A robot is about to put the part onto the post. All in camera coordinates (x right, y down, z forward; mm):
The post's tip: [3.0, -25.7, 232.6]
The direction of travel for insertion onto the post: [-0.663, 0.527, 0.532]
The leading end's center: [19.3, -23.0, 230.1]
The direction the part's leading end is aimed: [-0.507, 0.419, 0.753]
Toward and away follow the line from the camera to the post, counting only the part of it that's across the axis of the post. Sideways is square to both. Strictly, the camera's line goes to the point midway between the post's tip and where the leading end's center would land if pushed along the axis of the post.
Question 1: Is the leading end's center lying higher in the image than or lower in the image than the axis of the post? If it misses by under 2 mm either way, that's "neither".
lower
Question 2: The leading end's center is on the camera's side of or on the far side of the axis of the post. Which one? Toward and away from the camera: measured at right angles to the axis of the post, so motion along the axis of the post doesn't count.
far side
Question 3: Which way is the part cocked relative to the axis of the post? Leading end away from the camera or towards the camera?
away
